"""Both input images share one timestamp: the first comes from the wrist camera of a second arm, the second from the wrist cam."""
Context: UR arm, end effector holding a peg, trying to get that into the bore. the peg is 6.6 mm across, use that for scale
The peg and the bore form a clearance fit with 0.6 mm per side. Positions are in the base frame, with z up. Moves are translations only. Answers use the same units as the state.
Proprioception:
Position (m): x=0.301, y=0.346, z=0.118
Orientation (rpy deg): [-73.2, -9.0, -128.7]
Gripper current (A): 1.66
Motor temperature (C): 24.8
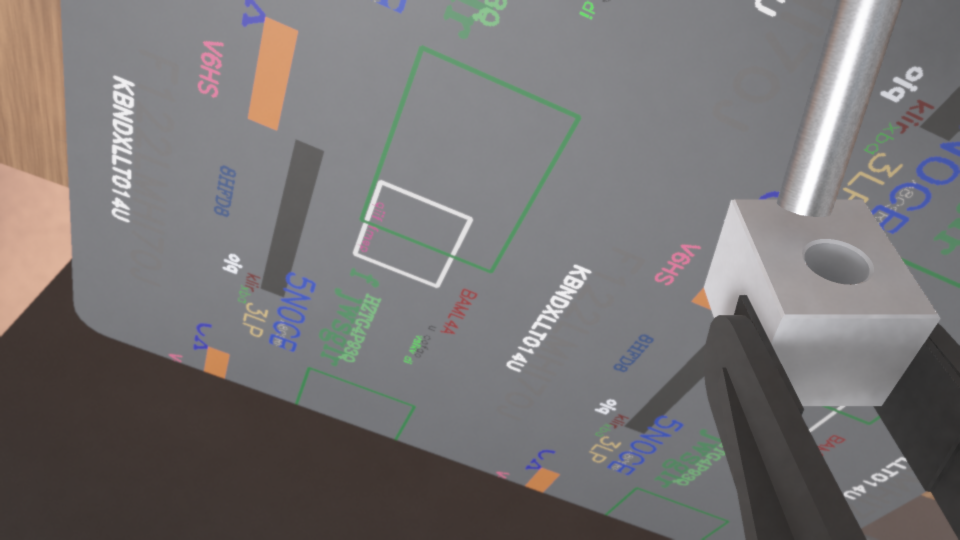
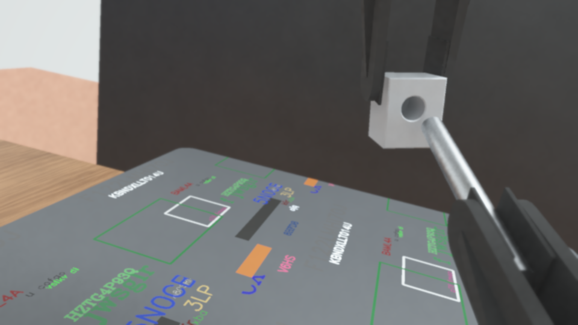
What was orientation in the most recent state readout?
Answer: [-73.2, -9.0, -128.7]
